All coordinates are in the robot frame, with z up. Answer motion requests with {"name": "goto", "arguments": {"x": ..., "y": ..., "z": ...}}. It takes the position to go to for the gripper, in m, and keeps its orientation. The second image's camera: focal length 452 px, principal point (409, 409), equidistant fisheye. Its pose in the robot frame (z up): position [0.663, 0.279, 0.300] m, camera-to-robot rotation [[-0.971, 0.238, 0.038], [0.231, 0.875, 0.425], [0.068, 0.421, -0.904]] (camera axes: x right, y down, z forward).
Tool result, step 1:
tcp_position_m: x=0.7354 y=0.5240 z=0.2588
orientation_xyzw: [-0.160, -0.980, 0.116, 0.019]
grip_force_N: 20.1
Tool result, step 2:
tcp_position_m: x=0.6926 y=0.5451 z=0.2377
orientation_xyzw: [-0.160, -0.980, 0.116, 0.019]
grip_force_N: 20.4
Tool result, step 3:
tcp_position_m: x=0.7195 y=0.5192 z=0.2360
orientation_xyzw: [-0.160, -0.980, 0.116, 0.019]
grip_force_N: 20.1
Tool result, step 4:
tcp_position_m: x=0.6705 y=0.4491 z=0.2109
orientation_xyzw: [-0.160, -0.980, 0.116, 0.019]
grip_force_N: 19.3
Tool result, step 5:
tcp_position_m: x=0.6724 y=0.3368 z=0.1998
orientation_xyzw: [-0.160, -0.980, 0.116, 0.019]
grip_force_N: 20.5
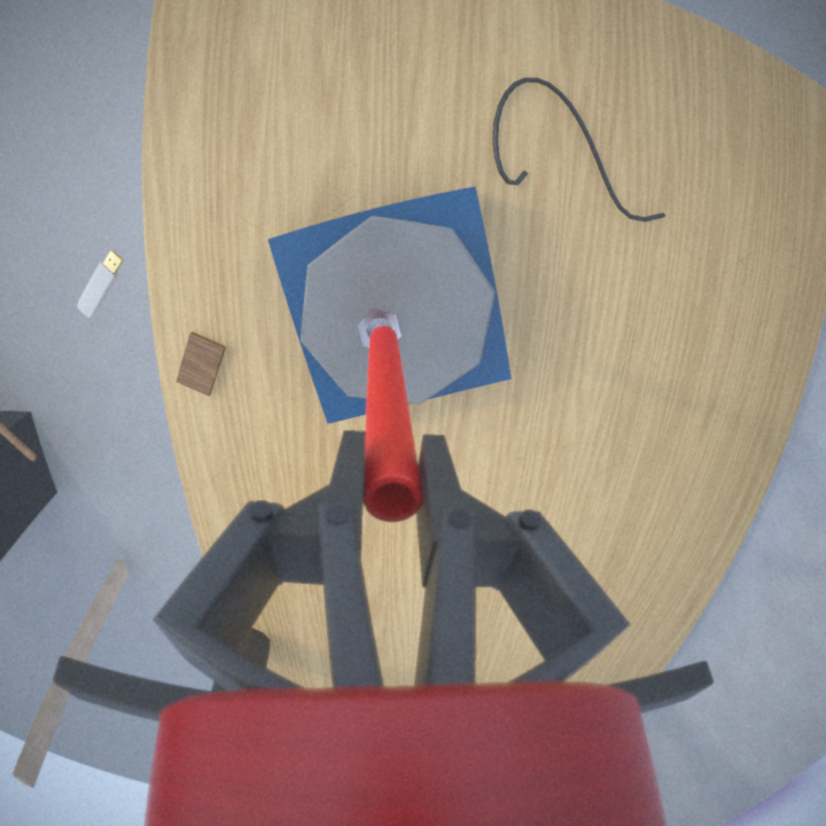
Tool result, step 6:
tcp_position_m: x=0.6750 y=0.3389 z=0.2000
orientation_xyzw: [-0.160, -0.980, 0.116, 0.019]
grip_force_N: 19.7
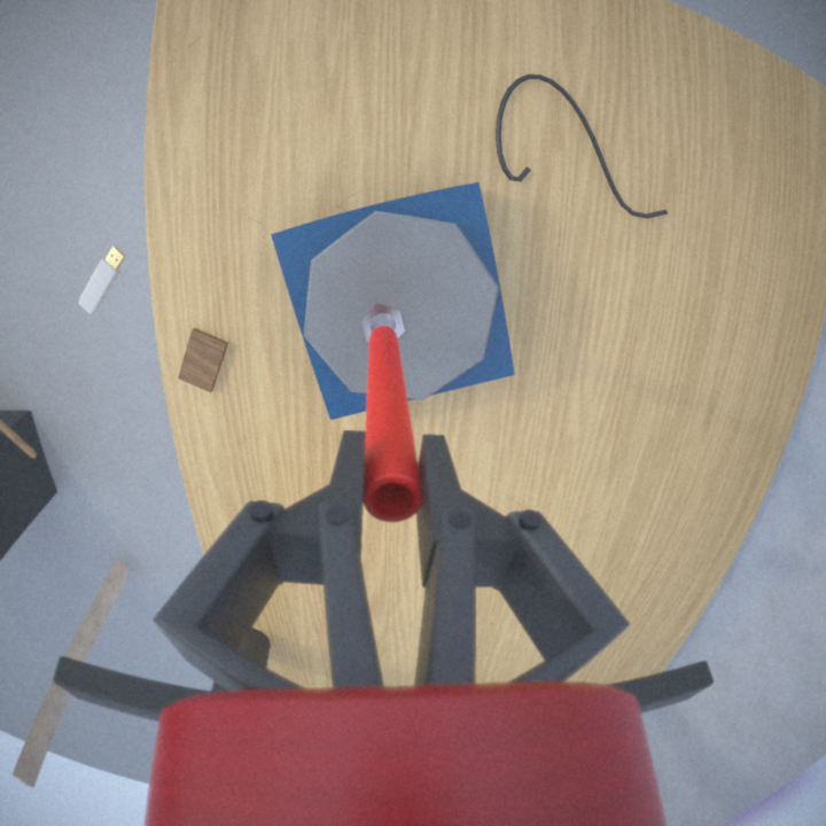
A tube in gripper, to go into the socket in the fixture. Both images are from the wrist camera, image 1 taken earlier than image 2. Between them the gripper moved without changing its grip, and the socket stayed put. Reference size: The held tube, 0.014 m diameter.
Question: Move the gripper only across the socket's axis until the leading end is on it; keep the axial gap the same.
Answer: {"name": "goto", "arguments": {"x": 0.6749, "y": 0.3389, "z": 0.2000}}
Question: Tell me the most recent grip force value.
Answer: 19.7 N
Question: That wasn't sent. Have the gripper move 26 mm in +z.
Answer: {"name": "goto", "arguments": {"x": 0.6750, "y": 0.3389, "z": 0.2260}}
